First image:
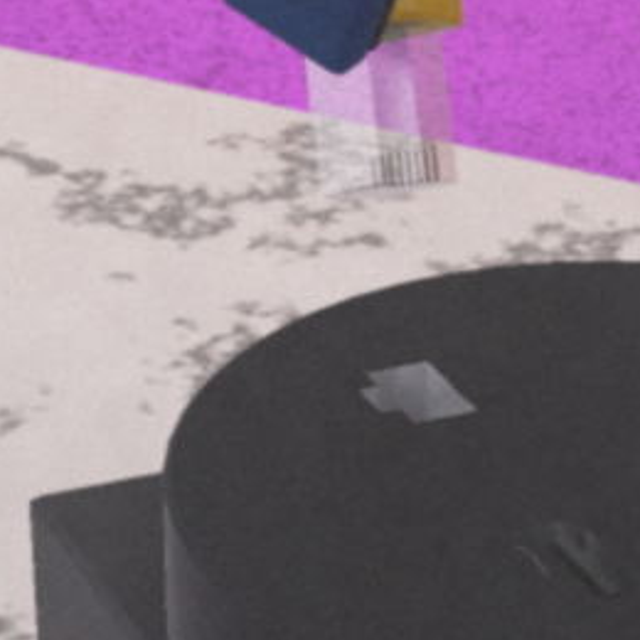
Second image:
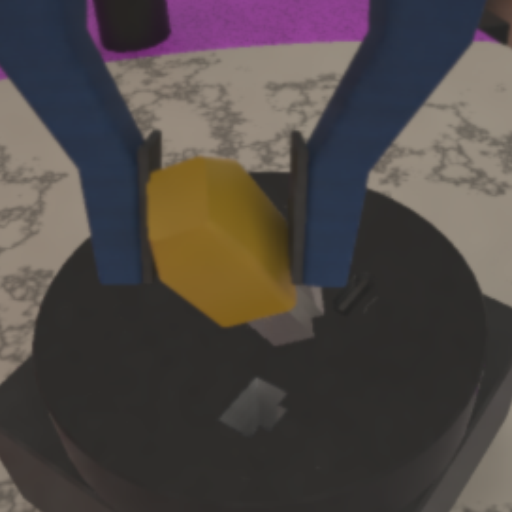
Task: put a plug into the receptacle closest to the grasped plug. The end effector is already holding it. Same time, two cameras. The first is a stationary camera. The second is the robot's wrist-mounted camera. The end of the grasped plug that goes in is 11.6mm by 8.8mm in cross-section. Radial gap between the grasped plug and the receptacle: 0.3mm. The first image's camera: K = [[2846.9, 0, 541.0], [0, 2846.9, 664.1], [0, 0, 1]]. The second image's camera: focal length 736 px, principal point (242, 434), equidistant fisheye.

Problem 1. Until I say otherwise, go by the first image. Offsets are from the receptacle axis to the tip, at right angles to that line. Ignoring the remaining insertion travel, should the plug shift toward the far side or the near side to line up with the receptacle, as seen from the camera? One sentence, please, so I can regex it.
It should shift toward the far side.

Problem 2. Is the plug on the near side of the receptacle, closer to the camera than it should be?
Yes

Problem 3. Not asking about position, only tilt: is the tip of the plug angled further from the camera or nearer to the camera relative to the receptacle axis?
nearer

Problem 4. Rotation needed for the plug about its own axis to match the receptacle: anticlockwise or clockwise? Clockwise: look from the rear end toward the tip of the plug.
clockwise

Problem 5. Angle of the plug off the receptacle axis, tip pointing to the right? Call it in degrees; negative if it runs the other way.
8

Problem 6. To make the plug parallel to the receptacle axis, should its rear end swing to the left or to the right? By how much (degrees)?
right, 8°
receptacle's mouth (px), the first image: (420, 391)
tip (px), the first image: (390, 191)
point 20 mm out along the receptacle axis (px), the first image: (425, 213)
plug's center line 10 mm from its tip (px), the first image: (377, 87)
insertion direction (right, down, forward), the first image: [-0.04, 0.84, 0.53]
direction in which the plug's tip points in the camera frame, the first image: [0.12, 0.99, 0.08]
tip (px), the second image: (290, 309)
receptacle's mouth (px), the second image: (253, 406)
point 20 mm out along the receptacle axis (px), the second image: (245, 333)
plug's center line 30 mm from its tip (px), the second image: (207, 227)
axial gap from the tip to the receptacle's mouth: 25.2 mm
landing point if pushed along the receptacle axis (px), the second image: (293, 403)
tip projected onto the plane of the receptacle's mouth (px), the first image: (386, 421)
